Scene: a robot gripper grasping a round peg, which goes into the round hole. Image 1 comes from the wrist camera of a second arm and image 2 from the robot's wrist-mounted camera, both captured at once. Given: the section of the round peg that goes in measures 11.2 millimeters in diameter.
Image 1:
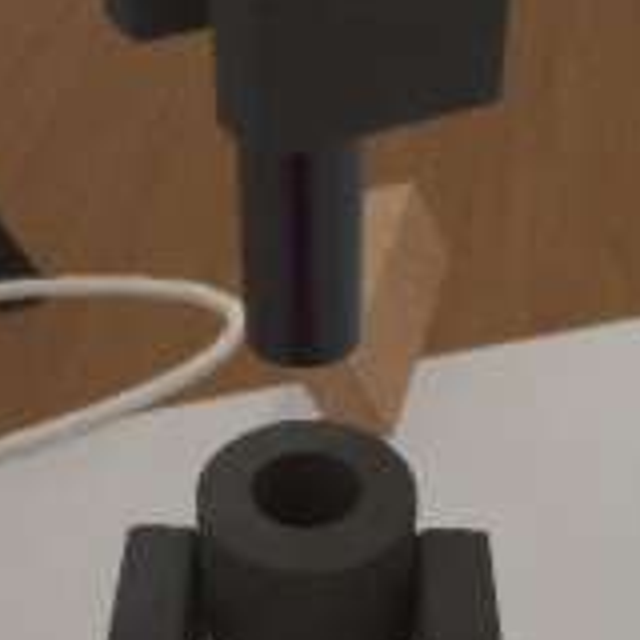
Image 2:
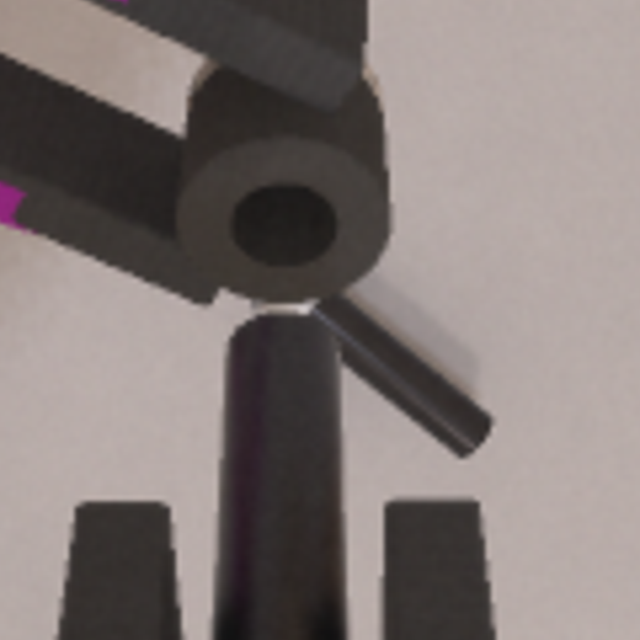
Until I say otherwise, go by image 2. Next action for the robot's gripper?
It's lined up and straight, so slide it straight in.
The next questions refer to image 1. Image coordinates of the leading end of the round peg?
(303, 333)
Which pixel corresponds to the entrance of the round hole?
(306, 488)
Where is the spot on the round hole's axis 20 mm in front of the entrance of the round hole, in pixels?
(303, 331)
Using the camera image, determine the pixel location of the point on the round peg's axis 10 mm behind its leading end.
(302, 243)
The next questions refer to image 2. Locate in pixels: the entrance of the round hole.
(284, 226)
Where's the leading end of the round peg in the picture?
(282, 354)
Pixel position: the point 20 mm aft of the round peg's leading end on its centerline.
(281, 512)
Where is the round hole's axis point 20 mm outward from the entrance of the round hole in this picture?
(282, 355)
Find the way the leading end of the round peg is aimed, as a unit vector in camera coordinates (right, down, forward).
[0.01, -0.60, 0.80]
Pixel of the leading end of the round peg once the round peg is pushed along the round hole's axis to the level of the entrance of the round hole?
(284, 226)
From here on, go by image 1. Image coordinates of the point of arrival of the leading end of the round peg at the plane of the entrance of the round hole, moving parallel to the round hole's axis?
(306, 488)
